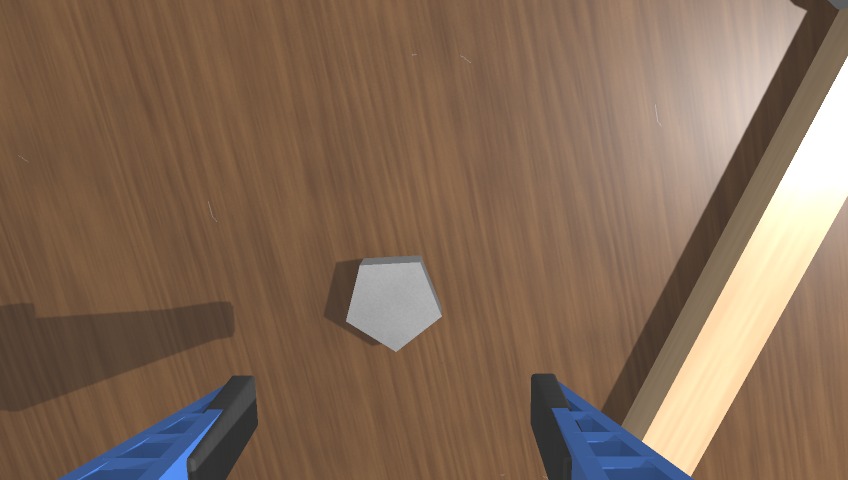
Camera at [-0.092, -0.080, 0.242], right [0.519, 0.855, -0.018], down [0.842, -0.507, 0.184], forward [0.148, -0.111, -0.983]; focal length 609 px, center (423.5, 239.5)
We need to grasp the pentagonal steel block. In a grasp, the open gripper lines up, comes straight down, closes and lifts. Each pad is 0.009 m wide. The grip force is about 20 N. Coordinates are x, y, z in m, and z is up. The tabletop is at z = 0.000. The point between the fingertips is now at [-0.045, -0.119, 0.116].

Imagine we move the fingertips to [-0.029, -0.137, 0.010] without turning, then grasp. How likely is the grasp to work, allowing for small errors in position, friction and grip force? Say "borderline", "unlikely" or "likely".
unlikely
